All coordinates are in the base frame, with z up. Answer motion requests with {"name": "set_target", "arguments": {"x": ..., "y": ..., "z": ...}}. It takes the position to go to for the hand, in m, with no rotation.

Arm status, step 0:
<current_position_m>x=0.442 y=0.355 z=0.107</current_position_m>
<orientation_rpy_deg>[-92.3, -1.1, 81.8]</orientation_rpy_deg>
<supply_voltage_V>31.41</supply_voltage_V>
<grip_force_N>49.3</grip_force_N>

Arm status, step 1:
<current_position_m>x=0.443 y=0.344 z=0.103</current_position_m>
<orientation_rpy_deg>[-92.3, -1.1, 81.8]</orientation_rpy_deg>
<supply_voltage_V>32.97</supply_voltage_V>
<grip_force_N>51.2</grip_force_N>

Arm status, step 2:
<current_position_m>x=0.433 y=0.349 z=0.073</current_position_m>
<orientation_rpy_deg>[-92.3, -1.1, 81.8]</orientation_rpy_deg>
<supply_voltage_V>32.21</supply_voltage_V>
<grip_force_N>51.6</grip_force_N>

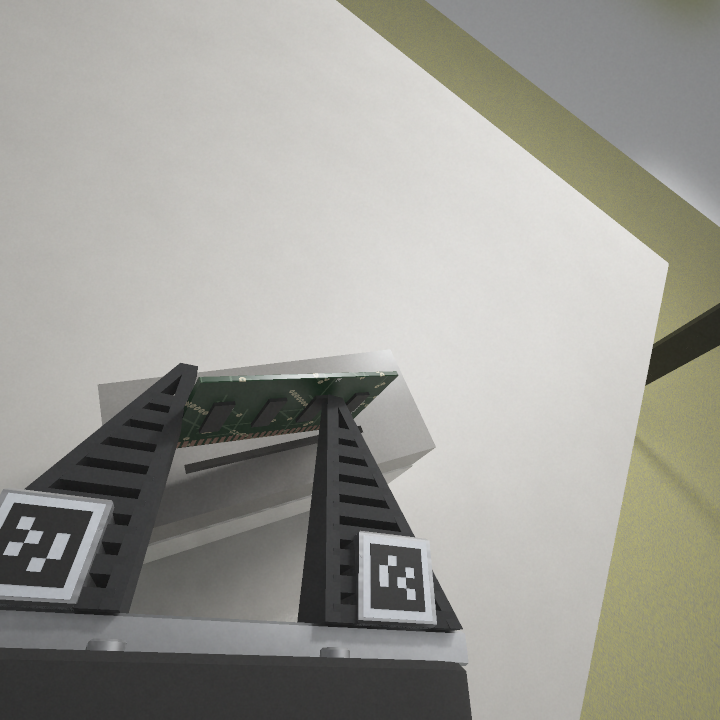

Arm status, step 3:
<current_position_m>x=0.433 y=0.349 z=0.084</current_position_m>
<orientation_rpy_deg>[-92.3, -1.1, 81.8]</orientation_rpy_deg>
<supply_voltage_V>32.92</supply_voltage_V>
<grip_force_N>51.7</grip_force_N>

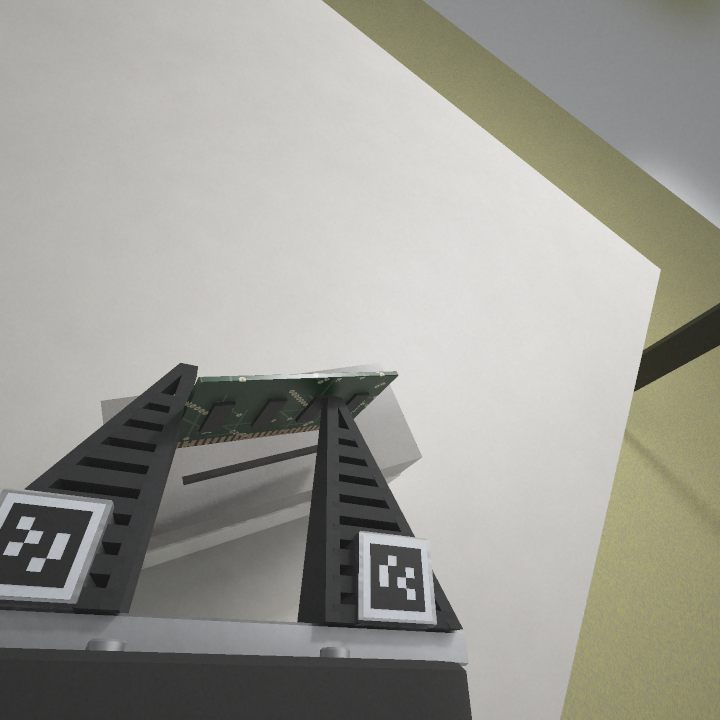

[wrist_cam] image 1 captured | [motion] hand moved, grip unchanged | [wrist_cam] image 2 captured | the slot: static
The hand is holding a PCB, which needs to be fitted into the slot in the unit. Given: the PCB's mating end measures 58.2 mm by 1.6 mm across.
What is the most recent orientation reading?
[-92.3, -1.1, 81.8]

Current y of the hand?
0.349

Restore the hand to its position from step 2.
{"name": "set_target", "arguments": {"x": 0.433, "y": 0.349, "z": 0.073}}
